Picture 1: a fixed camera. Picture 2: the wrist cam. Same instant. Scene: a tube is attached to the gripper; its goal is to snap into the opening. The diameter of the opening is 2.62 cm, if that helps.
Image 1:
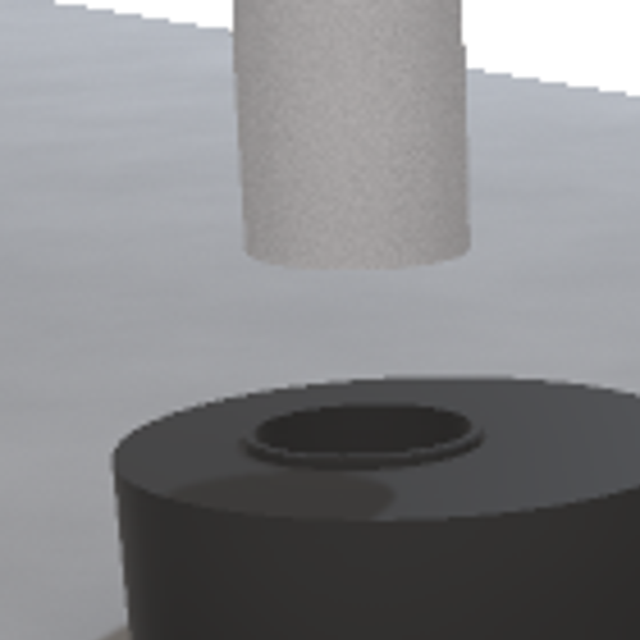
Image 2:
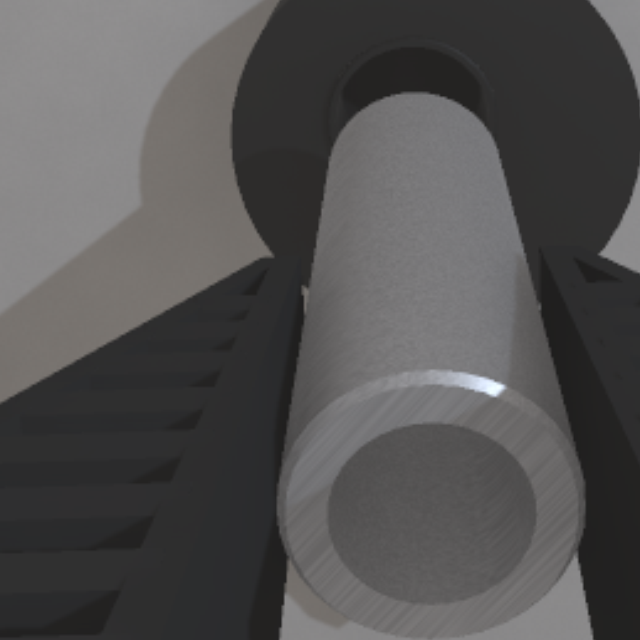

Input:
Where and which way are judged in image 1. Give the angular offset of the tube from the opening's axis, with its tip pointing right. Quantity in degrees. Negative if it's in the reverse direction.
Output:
-1.0
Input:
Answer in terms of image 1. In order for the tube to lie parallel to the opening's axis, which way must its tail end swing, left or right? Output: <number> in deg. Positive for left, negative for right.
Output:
+1.0
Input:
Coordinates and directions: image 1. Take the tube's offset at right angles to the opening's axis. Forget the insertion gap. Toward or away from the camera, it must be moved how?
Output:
Away from the camera
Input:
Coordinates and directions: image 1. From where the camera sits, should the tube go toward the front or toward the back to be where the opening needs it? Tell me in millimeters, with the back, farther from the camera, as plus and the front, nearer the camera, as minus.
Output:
+1 mm
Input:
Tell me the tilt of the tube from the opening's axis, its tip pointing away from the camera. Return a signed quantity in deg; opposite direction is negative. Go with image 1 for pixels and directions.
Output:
+1.1
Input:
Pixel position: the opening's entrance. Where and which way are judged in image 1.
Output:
(363, 429)
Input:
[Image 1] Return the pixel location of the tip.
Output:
(358, 248)
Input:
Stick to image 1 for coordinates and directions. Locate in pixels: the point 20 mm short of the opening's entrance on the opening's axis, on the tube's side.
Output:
(352, 256)
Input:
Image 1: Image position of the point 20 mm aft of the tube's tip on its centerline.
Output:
(350, 65)
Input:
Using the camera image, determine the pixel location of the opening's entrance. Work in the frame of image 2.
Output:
(412, 121)
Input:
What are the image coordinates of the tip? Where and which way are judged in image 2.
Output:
(414, 175)
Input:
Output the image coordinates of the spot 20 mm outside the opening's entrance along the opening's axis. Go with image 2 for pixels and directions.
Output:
(414, 164)
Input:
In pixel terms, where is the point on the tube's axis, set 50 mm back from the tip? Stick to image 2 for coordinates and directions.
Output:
(424, 367)
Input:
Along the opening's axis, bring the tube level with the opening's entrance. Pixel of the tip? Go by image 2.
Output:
(413, 128)
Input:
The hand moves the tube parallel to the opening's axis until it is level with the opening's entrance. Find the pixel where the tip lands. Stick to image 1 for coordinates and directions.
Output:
(368, 430)
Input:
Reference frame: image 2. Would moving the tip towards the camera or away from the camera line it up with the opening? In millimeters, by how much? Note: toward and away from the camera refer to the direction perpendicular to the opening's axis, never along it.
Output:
Towards, 1 mm
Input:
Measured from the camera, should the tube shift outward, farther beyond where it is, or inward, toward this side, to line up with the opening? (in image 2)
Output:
Inward
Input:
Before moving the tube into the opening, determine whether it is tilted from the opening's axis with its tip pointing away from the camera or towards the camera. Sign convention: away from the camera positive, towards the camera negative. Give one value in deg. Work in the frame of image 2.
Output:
-1.4
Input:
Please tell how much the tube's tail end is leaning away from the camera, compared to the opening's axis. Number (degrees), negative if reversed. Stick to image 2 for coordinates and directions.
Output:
+1.4
